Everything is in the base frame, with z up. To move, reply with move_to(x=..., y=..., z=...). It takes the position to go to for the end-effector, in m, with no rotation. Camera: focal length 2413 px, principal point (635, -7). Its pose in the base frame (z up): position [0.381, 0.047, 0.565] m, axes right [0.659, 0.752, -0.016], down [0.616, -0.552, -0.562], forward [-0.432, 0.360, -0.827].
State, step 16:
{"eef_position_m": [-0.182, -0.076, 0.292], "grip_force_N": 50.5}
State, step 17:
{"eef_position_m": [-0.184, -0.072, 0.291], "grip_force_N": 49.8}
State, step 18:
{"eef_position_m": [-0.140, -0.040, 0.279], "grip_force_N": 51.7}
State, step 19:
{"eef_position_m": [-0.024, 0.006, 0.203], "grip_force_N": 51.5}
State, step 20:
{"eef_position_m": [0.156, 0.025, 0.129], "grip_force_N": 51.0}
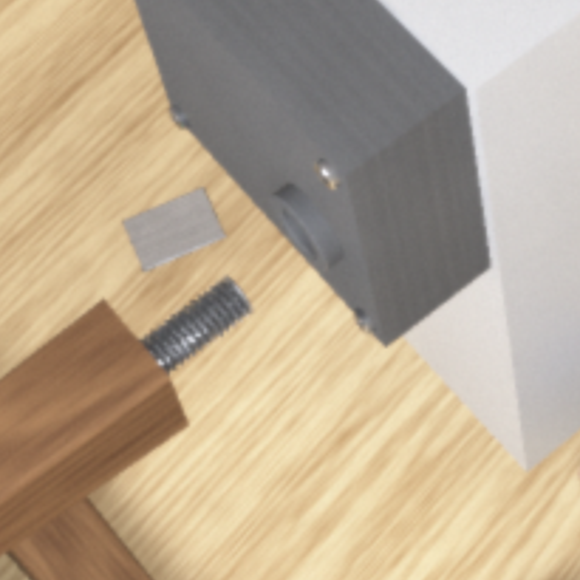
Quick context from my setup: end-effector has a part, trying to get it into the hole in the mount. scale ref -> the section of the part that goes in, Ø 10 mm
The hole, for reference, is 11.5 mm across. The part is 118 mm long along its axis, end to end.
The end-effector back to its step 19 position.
move_to(x=-0.024, y=0.006, z=0.203)

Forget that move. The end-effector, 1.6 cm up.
move_to(x=0.156, y=0.025, z=0.145)
